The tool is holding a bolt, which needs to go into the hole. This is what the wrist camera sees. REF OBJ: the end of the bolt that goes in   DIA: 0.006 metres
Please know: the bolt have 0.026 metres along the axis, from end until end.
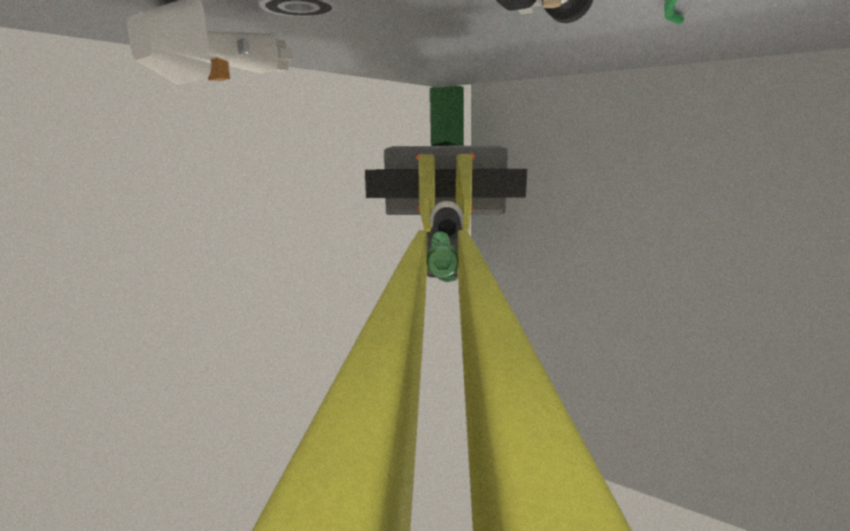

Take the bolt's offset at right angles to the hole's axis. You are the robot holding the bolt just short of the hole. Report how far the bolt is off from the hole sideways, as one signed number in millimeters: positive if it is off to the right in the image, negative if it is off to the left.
-2.5 mm

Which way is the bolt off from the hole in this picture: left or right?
left

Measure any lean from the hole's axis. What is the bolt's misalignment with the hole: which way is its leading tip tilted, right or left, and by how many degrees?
Left, 2 degrees

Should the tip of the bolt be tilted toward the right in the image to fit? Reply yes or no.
yes
